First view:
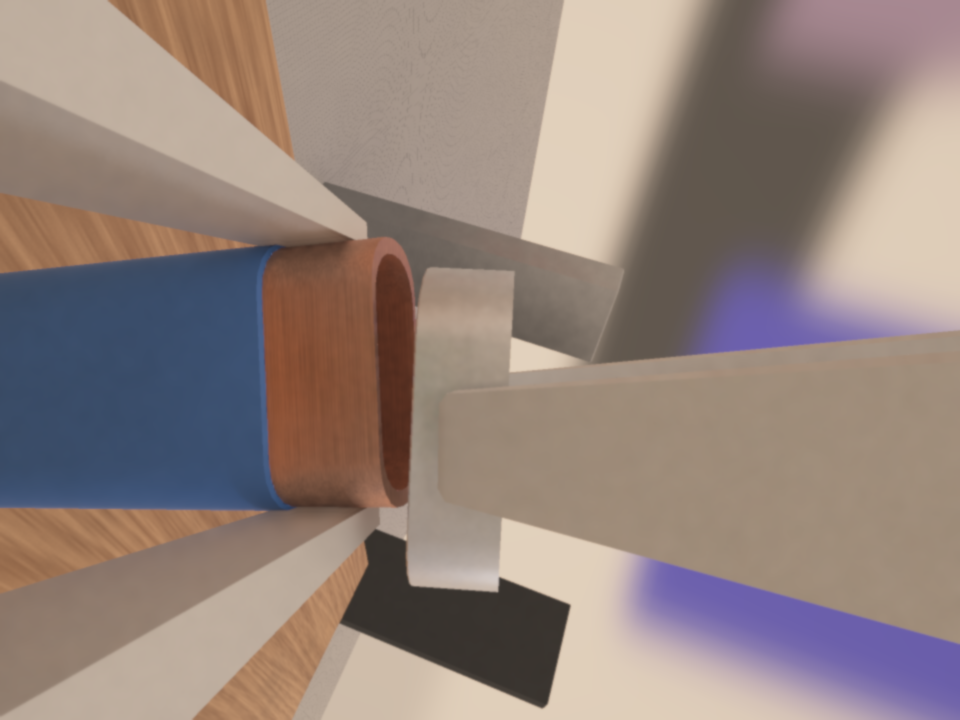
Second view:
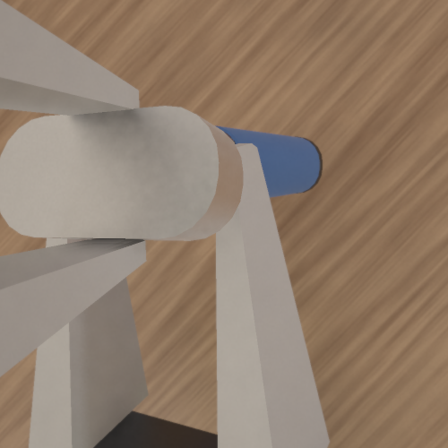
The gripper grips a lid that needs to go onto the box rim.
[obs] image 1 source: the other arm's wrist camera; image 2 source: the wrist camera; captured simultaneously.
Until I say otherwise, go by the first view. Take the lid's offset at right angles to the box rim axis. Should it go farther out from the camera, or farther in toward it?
Farther out from the camera, 3.5 mm.

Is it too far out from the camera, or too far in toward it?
Too far in toward the camera, 3.5 mm.

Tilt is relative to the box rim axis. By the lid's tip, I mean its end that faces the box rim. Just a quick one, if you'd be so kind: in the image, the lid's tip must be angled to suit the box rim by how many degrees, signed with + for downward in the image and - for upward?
+5°

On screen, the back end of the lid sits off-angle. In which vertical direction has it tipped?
Down

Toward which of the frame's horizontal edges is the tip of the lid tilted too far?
Toward the top edge

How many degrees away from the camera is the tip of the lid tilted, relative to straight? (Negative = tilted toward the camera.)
-10°

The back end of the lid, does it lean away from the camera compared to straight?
Yes

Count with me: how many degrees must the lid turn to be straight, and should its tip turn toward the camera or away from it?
10 degrees, away from the camera.

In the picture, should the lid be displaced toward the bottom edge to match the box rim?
No
